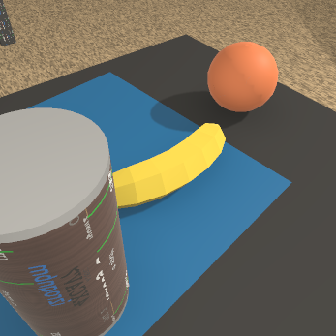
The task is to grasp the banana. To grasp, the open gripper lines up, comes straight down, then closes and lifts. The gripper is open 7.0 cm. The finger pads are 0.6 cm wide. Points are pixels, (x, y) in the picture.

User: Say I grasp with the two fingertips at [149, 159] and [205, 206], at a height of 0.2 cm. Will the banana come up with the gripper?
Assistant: Yes.
